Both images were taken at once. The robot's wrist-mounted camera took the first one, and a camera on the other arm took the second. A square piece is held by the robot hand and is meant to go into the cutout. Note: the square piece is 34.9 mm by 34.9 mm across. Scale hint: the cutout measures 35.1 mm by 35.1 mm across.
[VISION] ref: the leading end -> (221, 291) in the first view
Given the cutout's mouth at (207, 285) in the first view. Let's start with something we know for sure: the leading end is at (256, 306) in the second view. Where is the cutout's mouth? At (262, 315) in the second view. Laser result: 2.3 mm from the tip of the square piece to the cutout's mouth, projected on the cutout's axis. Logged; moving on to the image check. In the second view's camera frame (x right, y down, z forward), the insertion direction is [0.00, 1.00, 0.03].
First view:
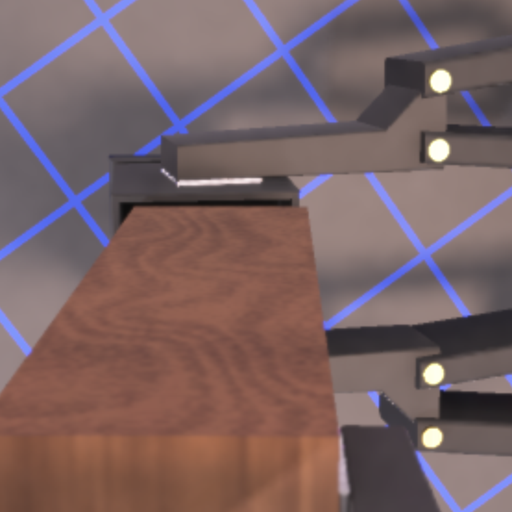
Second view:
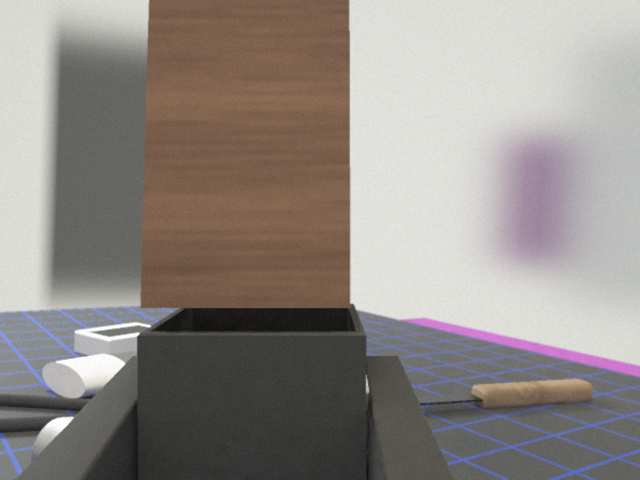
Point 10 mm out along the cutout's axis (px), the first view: (210, 297)
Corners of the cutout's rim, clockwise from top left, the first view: (119, 202), (292, 198), (291, 365), (122, 371)
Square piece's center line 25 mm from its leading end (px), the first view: (214, 325)
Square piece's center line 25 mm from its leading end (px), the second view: (257, 178)
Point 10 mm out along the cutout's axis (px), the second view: (262, 265)
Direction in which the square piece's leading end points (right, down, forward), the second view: [0.00, 1.00, -0.09]
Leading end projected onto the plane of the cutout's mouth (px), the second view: (256, 317)
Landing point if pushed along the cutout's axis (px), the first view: (220, 289)

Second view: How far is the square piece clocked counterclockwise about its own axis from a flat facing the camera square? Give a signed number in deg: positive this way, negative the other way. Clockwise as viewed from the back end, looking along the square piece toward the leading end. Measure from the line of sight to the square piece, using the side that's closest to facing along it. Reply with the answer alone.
-6

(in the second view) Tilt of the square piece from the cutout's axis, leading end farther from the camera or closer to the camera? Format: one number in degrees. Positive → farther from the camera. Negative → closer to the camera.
-7

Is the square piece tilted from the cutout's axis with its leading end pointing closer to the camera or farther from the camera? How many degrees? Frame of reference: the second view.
7° closer

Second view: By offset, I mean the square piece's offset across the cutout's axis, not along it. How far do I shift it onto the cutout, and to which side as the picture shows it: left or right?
1 mm to the right

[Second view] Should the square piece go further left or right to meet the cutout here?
right

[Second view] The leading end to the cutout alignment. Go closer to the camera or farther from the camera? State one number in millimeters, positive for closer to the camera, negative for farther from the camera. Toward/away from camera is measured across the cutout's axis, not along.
-3

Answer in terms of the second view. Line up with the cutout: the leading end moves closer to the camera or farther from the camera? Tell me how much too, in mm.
3 mm farther

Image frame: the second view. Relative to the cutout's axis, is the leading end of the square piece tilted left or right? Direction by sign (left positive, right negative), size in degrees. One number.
1

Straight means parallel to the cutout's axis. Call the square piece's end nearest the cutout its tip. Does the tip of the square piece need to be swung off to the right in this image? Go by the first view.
No.

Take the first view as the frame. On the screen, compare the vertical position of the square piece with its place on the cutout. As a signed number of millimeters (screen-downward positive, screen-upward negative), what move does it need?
-1 mm

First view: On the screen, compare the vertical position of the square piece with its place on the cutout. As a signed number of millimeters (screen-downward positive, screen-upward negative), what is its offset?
+1 mm
